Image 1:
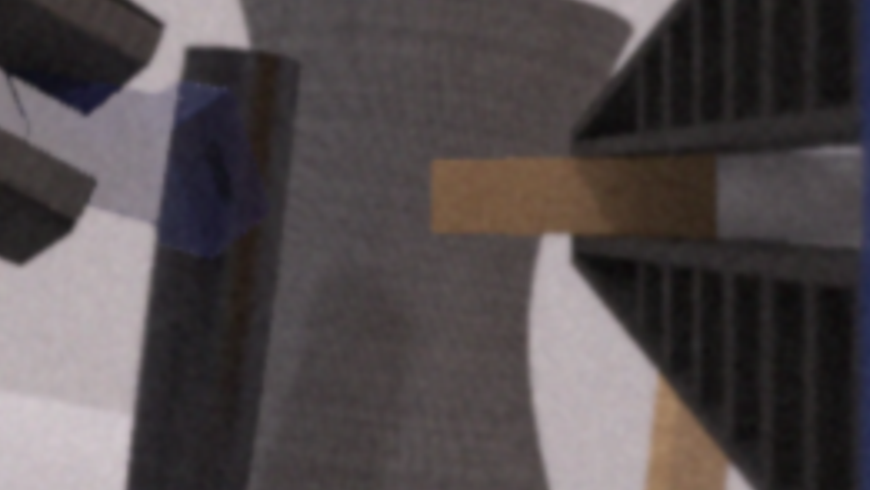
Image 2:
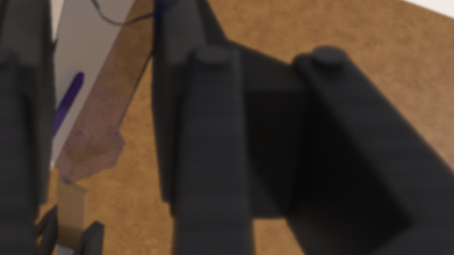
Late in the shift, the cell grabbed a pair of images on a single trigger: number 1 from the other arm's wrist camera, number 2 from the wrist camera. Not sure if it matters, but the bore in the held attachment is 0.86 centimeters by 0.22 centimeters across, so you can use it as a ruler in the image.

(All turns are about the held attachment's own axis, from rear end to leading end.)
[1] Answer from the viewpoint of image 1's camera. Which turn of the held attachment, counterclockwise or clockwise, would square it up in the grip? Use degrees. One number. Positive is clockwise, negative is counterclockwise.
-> -27.3
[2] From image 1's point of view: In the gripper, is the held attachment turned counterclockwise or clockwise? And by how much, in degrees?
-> clockwise, 27.3°
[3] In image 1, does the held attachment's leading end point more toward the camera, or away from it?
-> toward
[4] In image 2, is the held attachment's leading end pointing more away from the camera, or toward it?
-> away
